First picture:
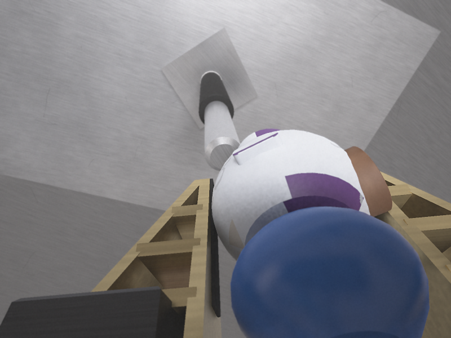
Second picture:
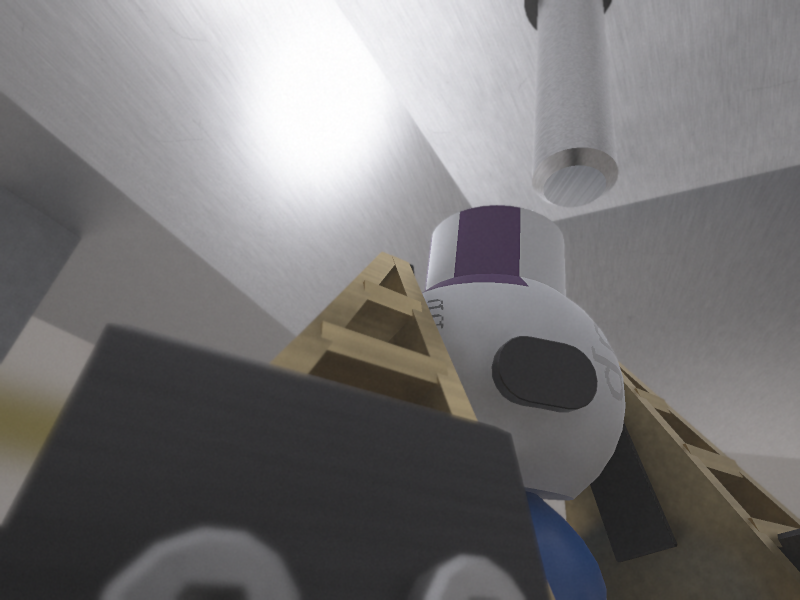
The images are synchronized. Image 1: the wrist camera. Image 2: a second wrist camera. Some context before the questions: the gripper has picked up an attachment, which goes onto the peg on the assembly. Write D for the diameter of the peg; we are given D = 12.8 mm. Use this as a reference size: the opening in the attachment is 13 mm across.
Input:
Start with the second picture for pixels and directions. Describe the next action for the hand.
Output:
Tilt the attachment's tail end 3° toward the viewer, pivoting on its leading end. Shift the attachment 10.8 mm to the right and 5.0 mm away from the viewer. Then push it straight on.

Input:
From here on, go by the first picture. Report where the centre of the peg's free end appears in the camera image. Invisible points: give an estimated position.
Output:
[224, 156]

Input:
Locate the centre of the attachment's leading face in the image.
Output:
[267, 160]

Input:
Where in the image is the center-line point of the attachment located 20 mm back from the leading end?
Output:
[285, 202]

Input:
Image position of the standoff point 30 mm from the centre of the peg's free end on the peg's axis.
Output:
[234, 213]

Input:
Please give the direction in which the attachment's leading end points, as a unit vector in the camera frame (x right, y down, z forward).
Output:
[-0.02, -0.45, 0.89]

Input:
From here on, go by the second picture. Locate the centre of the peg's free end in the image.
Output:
[573, 187]

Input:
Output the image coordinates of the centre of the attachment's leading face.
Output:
[495, 244]

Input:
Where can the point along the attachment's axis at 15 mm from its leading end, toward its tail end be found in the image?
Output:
[490, 345]

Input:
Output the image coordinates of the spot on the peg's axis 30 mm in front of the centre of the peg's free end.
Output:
[578, 366]

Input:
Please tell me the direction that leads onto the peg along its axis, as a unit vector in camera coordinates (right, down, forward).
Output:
[0.17, -0.87, 0.47]

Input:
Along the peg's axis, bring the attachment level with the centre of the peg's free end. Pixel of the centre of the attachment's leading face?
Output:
[501, 167]

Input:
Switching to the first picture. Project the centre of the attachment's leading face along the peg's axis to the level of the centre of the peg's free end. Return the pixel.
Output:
[257, 140]
